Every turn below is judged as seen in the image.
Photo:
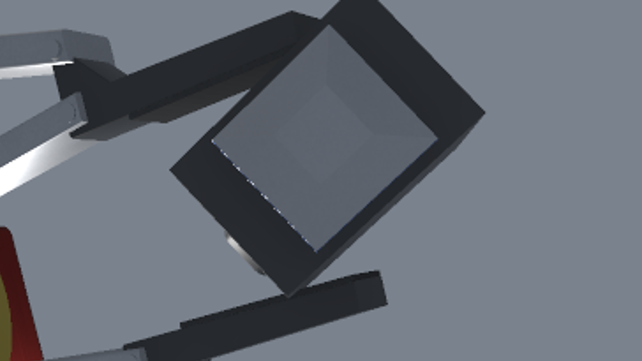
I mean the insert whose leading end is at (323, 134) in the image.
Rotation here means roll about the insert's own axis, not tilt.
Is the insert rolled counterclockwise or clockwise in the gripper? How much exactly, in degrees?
Counterclockwise, 29 deg

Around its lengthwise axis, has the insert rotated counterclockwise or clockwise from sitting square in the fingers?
Counterclockwise
